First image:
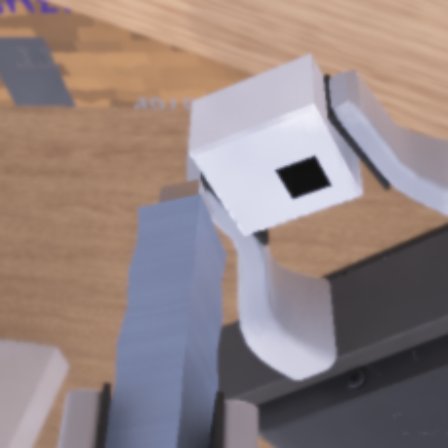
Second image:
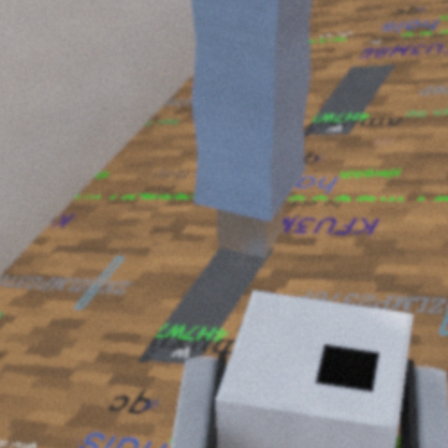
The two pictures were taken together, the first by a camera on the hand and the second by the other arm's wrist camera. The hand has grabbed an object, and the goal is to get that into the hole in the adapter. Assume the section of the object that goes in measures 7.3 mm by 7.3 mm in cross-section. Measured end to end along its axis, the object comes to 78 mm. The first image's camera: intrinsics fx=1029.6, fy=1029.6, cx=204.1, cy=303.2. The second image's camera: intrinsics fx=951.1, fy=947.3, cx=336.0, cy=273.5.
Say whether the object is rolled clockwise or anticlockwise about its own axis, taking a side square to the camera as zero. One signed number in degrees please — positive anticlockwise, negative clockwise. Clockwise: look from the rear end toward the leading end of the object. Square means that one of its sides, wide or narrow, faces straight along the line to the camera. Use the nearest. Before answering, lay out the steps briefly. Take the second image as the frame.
Across its leading end, its midline runs from (227, 233) to (273, 245)
Square to the camera, that would run from (225, 239) to (275, 240)
So it's rolled about 21° clockwise
Answer: -21
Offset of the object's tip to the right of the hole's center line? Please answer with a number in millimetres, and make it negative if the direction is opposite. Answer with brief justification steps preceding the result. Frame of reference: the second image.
Leading end at (250, 239), hole at (348, 367)
Gap along the axis ≈ 10.3 mm
Pushed straight in, it lands at (249, 292)
Its miss has a component of 102.0 px to the left
Scale that way ≈ 6.81 px/mm
Offset = 102.0 / 6.81 = 15.0 mm
Answer: -15.0
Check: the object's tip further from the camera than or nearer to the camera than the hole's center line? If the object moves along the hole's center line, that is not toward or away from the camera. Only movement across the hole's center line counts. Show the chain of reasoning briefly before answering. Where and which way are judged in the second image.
The second image: leading end at (250, 239), hole at (348, 367)
The first image: leading end at (187, 197), hole at (303, 177)
Let g be the gap along the axis, d the offset away from the second image's camera, and s the offset to the right in the second image
s ≈ -15.0 mm
In the second image it looks 17.1 mm out along the axis: 0.71 g + 0.7 d + 0.06 s = 17.1
In the first image it looks 2.5 mm out along the axis: 0.65 g - 0.66 d - 0.38 s = 2.5
Solving: g = 10.4 mm, d = 15.1 mm
Answer: Further
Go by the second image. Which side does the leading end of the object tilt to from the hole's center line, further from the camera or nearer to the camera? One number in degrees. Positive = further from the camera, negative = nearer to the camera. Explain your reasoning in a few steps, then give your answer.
If it were straight, the object would be seen about 53° from end-on
It's seen about 55° from end-on
Its rear end leans 55 - 53 = 2° further from the camera, so its leading end points nearer to the camera
Answer: -2
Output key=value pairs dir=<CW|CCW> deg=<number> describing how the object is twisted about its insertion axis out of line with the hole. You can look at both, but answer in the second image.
dir=CW deg=9
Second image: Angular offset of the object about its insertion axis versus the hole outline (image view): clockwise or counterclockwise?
clockwise
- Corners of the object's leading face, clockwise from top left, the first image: (160, 186), (200, 177), (213, 208), (174, 216)
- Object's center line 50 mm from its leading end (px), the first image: (162, 422)
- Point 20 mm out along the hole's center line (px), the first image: (306, 253)
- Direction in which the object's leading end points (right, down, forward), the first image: [0.06, -0.71, 0.70]
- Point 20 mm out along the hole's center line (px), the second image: (359, 256)
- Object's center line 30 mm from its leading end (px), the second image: (254, 47)
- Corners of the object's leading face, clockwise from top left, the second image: (236, 221), (282, 232), (264, 258), (217, 247)
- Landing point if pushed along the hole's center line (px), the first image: (190, 160)
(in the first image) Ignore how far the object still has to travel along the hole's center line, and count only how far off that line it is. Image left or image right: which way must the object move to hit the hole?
Image right
